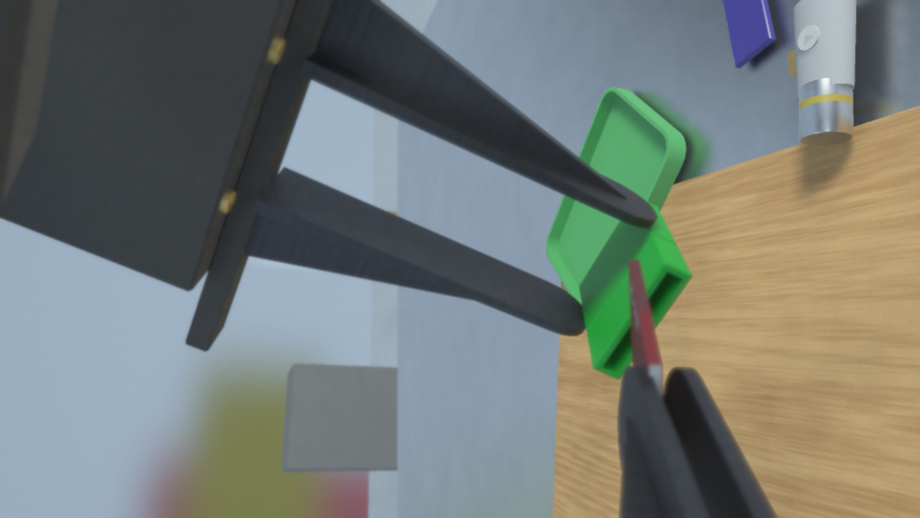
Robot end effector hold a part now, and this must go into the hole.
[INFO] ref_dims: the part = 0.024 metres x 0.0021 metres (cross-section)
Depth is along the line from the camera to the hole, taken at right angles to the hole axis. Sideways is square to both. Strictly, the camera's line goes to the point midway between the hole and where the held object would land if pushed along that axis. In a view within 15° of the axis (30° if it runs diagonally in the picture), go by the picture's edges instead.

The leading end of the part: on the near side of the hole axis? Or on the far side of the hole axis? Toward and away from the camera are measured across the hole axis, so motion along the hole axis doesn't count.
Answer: near side
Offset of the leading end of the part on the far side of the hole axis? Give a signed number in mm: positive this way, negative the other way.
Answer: -5.3
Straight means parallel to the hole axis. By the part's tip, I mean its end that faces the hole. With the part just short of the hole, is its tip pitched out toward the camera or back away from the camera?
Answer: Out toward the camera
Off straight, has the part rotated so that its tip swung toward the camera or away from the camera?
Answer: Toward the camera
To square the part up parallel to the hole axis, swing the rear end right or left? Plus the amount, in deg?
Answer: right, 4 degrees
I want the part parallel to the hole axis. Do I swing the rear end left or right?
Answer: right
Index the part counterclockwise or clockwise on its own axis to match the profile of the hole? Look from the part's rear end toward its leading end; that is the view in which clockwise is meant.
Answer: clockwise
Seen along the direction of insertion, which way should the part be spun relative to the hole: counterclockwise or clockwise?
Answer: It should be spun clockwise.
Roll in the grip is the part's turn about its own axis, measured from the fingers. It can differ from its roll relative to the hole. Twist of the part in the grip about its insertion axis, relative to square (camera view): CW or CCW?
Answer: CCW
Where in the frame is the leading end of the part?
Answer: (635, 312)
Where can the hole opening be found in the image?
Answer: (640, 324)
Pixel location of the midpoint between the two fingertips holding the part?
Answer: (648, 395)
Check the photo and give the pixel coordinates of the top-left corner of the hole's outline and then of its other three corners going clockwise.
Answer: (667, 271), (682, 279), (616, 373), (602, 367)
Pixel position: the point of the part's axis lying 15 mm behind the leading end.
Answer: (644, 359)
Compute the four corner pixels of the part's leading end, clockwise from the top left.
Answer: (627, 259), (639, 258), (642, 360), (632, 361)
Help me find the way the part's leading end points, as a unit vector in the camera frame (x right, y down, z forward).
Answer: [0.12, -0.48, 0.87]
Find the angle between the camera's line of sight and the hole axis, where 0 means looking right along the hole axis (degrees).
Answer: 33 degrees
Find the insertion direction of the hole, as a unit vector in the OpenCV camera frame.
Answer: [0.07, -0.43, 0.90]
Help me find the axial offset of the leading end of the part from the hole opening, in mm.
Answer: 3.5 mm
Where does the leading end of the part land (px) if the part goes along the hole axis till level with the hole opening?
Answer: (632, 303)
